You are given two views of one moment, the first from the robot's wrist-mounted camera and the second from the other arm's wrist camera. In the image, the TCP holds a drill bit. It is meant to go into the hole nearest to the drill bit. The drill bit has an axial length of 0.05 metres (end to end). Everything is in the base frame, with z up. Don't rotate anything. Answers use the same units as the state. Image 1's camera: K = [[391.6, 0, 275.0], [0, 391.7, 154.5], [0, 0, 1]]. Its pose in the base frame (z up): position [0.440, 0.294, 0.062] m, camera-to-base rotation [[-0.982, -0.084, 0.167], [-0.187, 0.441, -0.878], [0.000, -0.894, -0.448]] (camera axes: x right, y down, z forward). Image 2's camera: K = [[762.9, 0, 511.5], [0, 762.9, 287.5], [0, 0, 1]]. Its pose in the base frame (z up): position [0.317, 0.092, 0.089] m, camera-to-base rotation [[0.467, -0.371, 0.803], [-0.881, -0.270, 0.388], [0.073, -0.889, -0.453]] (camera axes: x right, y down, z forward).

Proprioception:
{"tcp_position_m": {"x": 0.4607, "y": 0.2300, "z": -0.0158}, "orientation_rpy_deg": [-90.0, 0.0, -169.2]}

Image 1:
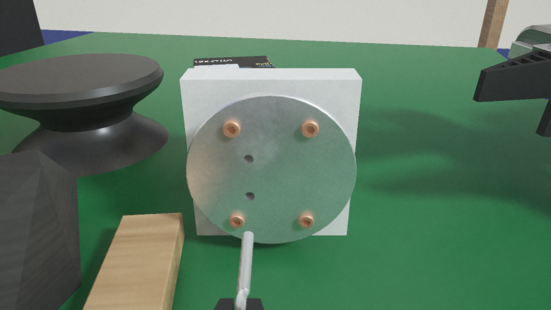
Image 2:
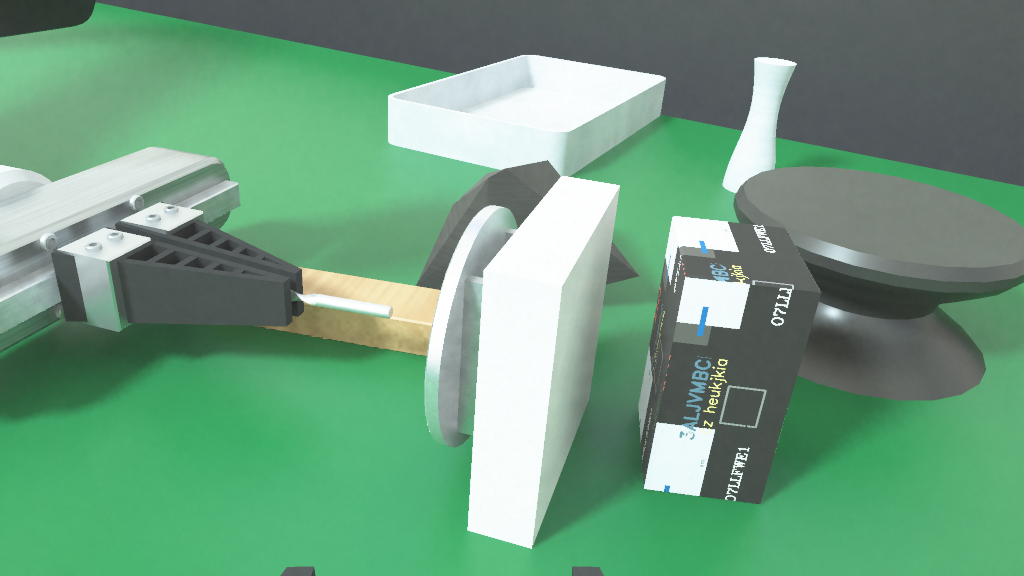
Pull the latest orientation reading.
[-90.0, 0.0, -169.2]
